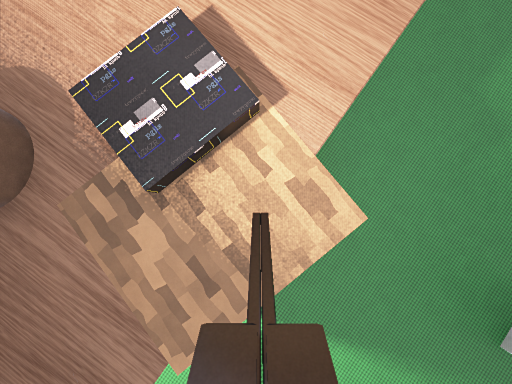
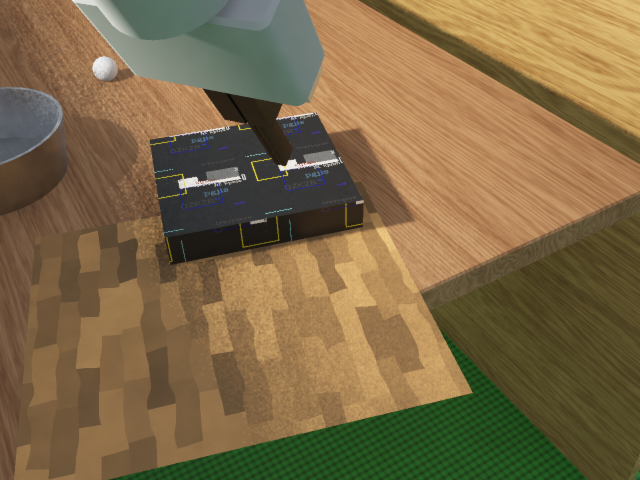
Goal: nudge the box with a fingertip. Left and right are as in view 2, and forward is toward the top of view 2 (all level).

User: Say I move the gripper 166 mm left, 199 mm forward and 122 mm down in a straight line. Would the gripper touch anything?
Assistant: No
